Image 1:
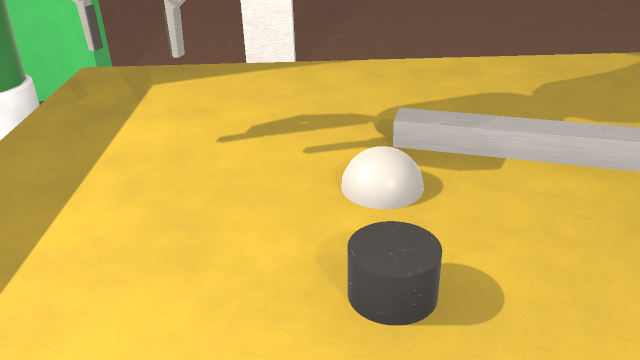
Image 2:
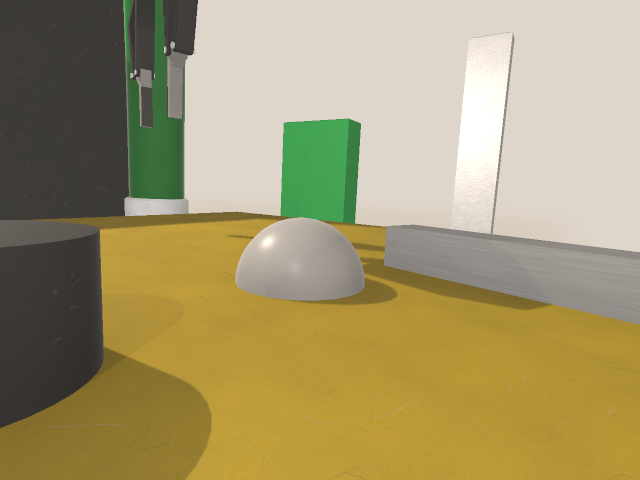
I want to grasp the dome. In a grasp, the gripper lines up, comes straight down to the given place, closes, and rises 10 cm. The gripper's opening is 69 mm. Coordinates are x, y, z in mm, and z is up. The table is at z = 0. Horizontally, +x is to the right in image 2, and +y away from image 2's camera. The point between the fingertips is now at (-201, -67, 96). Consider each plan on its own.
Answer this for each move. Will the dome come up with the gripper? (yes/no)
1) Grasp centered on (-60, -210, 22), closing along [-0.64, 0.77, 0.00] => no
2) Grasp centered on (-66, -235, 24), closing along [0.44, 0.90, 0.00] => no
